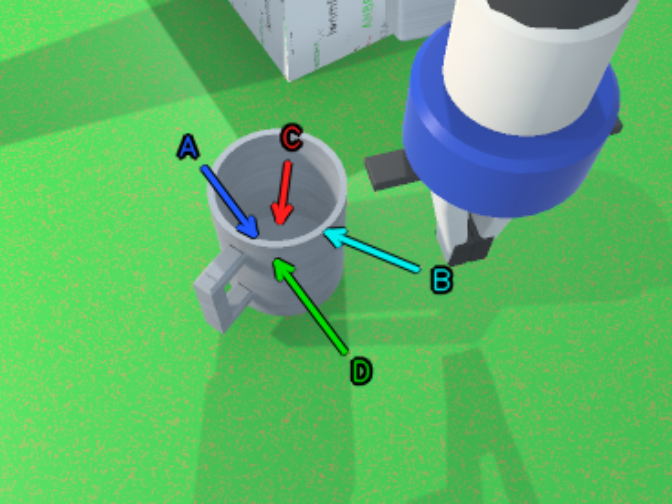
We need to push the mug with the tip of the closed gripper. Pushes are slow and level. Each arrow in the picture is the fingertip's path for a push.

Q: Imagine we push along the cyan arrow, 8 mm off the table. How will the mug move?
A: It slides, and turns counterclockwise by about 35° (seen from above).
